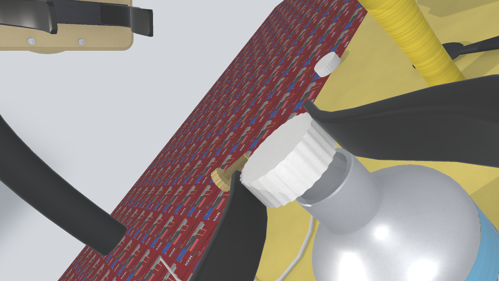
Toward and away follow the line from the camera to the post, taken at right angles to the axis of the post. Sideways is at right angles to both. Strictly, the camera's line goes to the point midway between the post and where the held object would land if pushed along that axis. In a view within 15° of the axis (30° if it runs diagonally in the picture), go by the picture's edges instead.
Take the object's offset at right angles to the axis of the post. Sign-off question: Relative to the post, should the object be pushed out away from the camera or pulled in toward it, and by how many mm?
Out away from the camera, 6 mm
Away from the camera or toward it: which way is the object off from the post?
toward
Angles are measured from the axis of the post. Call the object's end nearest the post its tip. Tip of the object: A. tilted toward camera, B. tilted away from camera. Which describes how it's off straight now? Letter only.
A
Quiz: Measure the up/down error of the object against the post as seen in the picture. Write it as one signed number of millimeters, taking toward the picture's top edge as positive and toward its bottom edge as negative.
-5 mm
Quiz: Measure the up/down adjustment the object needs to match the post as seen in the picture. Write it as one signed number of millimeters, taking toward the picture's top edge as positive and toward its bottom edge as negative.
+5 mm
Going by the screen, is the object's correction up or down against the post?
The correction is up on the screen.
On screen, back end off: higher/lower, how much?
Higher, 2°
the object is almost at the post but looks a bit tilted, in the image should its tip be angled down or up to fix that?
its tip should be angled up.
